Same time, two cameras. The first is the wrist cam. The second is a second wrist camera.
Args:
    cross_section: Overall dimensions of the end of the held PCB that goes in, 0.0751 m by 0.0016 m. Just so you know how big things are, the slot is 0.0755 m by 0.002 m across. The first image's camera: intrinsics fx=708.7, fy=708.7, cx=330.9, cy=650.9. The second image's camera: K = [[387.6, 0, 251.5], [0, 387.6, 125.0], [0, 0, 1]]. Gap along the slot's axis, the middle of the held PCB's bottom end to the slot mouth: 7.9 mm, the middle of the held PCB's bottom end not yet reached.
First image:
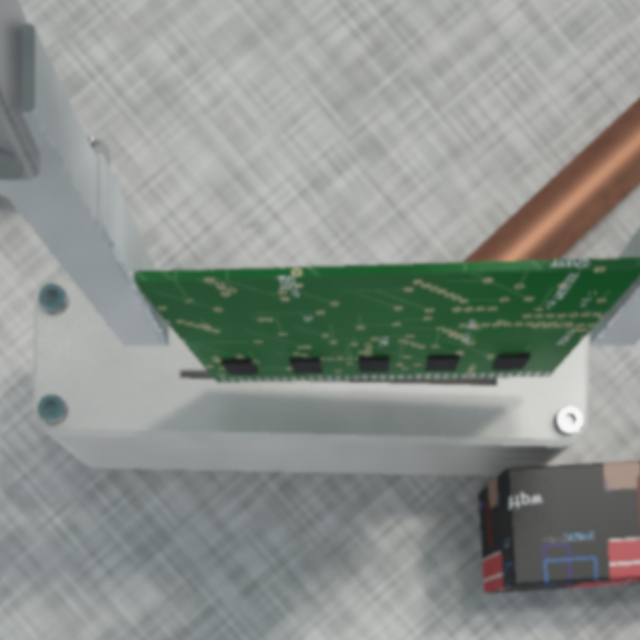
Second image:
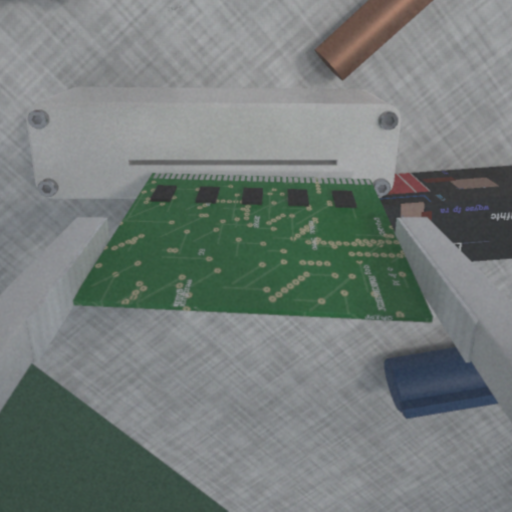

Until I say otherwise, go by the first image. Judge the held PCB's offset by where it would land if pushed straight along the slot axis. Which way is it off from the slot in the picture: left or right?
Right
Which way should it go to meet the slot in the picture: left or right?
Left
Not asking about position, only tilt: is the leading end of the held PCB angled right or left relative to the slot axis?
right
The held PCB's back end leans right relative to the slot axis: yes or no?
no
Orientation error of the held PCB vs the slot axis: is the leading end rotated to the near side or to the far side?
far side
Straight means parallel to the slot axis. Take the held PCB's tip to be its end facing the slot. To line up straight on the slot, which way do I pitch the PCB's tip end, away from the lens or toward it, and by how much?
Toward the lens, 7°
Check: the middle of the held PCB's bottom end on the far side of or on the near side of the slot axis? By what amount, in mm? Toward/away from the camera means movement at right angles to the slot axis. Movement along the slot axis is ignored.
0.9 mm to the near side
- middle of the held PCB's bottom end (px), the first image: (380, 376)
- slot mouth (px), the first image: (339, 377)
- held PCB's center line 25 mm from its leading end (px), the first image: (382, 340)
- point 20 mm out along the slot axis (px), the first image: (343, 341)
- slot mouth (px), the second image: (233, 162)
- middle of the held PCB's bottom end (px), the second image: (259, 177)
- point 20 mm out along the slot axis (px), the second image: (232, 185)
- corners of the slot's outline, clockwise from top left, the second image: (131, 160), (333, 160), (333, 165), (132, 165)
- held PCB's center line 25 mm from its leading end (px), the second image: (255, 220)
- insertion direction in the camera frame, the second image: [-0.03, -0.26, 0.96]
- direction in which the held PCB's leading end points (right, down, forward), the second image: [0.06, -0.36, 0.93]
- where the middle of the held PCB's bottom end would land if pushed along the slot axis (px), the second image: (258, 169)
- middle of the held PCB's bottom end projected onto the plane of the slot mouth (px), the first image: (377, 388)
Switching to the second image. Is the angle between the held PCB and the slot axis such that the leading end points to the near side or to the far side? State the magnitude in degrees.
6° to the near side
